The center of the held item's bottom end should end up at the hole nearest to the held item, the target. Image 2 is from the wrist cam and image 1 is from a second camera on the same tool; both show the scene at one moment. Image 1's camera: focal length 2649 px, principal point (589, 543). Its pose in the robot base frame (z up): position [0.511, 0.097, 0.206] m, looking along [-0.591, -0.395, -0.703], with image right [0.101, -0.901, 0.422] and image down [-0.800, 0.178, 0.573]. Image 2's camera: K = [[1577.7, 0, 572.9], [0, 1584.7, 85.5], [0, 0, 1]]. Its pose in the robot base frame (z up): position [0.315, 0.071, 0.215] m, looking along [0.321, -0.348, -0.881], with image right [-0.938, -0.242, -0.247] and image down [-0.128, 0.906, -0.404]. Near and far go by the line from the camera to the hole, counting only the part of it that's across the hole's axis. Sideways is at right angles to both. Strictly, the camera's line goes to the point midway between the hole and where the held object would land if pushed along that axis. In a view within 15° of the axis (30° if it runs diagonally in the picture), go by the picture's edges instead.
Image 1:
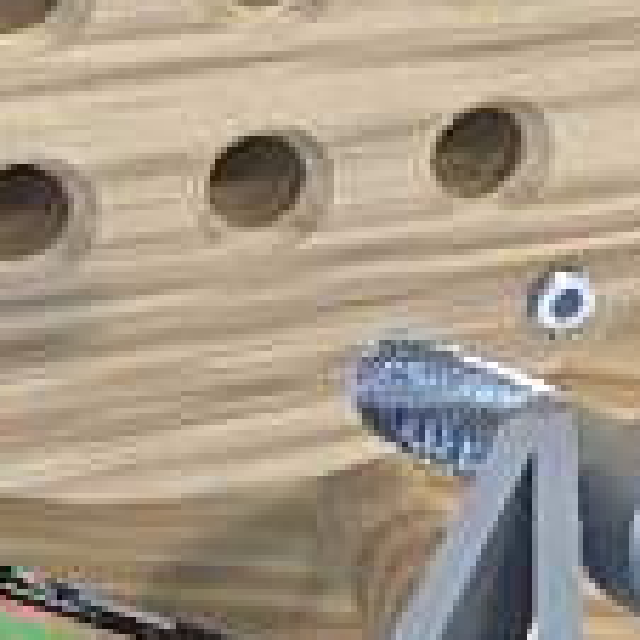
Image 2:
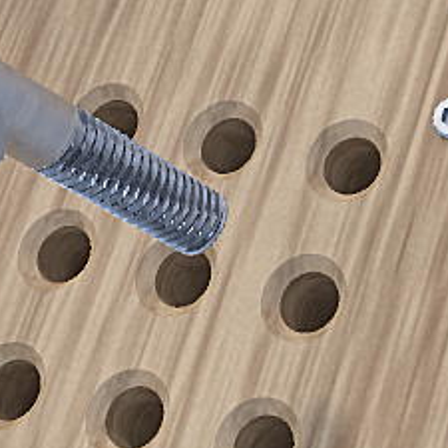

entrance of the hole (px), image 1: (263, 193)
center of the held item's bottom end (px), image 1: (399, 385)
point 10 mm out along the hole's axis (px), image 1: (308, 257)
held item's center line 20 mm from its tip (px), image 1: (531, 446)
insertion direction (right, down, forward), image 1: [-0.42, -0.57, 0.70]
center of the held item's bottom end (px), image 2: (203, 224)
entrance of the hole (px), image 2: (303, 298)
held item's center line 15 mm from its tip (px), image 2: (103, 165)
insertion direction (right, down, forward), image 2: [0.25, 0.40, 0.88]
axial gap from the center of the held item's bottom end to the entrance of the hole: 28.2 mm
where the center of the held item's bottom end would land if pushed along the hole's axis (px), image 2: (303, 297)
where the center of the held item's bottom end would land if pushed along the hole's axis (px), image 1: (264, 192)
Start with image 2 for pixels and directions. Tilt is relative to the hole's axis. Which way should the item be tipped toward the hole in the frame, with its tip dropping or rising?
rising
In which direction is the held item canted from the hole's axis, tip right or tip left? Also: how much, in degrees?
19° right
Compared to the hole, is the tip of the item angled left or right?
Right.
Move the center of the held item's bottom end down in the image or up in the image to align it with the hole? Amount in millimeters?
0.1 mm down
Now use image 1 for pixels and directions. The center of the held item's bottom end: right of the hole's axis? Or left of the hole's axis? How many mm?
0.1 mm right
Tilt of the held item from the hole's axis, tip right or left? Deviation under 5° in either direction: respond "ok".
left
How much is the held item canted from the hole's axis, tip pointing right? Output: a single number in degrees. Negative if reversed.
-13
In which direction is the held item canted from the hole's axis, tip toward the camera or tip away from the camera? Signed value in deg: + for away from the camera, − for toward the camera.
16
